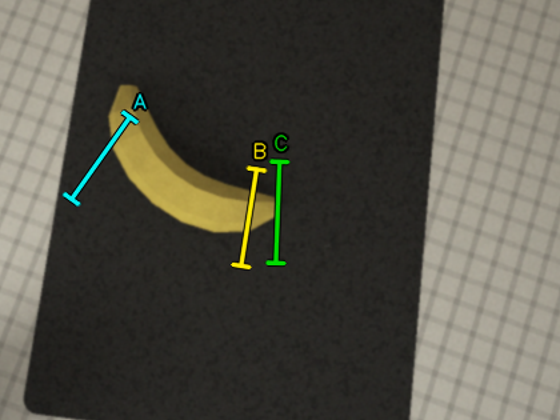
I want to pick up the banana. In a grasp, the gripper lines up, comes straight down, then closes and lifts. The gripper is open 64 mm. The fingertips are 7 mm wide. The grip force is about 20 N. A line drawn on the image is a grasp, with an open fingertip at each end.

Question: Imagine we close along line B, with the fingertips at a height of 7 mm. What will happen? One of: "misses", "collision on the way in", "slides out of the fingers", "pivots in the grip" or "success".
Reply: success
